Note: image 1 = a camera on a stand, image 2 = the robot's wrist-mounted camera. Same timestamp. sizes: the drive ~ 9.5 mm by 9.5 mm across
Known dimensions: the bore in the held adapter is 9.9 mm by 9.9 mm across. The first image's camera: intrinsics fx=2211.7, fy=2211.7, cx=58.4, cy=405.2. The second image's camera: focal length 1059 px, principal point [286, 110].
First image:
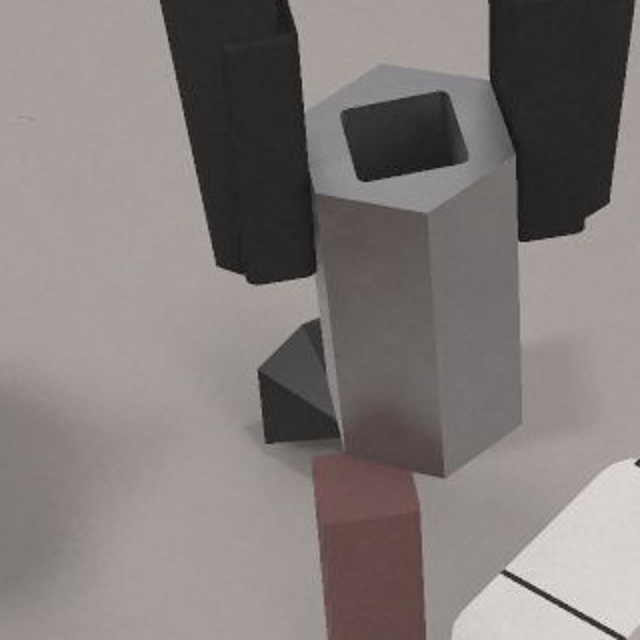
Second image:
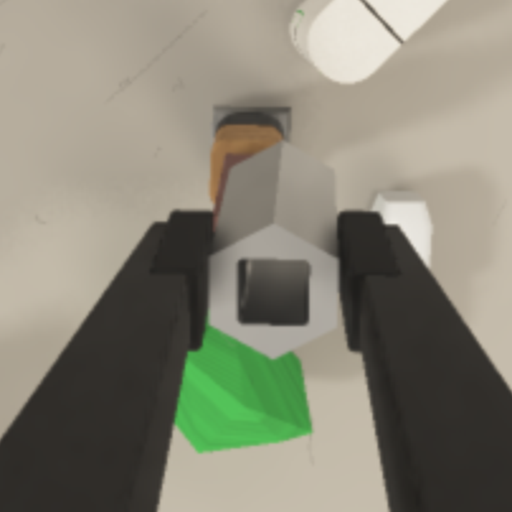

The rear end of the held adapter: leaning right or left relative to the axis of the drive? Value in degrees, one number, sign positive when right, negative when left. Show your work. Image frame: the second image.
Leading end at [282, 196]
30 mm back along its center line: [275, 273]
If it were straight, that would be at [283, 253]
The difference has a component of 6.9 px left
At about 7.05 px/mm, that's 6.9 / 7.05 = 1.0 mm
Its rear end leans asin(1.0 / 30) = 2° that way, so its leading end points right
So: -2
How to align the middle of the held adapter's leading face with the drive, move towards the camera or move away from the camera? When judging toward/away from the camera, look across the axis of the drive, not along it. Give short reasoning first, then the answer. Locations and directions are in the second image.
The second image: leading end at [282, 196], drive at [237, 243]
The first image: leading end at [423, 404], drive at [364, 483]
Let g be the gap along the axis, d the offset away from the second image's camera, and s the offset to the right in the second image
s ≈ 7.1 mm
In the second image it looks -8.6 mm out along the axis: 0.31 g + 0.95 d - 0.06 s = -8.6
In the first image it looks 7.5 mm out along the axis: 0.71 g - 0.7 d + 0.06 s = 7.5
Solving: g = 1.1 mm, d = -9.0 mm
So: Away
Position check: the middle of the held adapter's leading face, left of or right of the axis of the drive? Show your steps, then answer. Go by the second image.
Leading end at [282, 196], drive at [237, 243]
Gap along the axis ≈ 1.1 mm
Pushed straight on, it lands at [282, 195]
Its miss has a component of 41.6 px right
Scale that way ≈ 5.85 px/mm
Offset = 41.6 / 5.85 = 7.1 mm
So: Right
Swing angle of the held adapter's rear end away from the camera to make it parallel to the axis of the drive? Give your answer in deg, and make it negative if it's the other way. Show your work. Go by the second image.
If it were straight, the held adapter would be seen about 15° from end-on
It's seen about 21° from end-on
Its rear end leans 21 - 15 = 6° away from the camera, so its leading end points towards the camera
So: -6
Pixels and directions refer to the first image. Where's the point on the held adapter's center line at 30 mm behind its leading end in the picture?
[407, 186]
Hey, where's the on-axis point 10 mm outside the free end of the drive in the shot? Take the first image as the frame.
[359, 409]
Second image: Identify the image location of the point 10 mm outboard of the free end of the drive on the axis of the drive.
[235, 262]
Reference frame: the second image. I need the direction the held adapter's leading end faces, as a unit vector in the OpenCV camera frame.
[0.03, -0.28, 0.96]
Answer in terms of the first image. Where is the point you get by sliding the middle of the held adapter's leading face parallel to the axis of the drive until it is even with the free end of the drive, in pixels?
[423, 412]
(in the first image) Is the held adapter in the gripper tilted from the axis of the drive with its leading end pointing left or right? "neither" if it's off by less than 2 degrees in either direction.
neither
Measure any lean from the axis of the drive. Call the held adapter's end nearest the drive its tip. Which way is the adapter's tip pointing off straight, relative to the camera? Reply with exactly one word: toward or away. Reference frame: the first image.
away
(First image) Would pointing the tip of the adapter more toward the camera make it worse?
No
